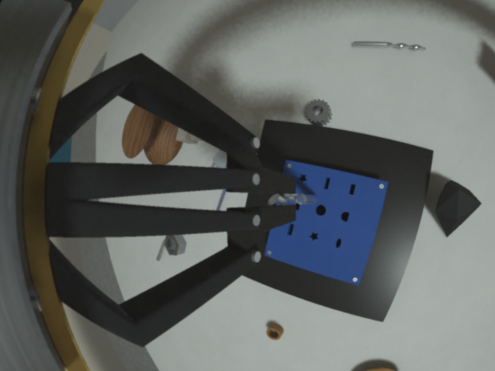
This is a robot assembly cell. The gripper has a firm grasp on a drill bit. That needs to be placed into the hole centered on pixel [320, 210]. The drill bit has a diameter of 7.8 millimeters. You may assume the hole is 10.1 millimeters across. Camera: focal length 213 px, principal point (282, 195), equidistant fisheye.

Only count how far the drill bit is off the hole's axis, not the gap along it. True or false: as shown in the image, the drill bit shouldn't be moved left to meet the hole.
True
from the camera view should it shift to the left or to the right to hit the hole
to the right
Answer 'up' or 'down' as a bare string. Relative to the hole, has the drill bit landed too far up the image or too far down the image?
up
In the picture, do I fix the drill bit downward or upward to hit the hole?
Fix it downward in the picture.
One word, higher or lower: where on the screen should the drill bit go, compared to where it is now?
lower
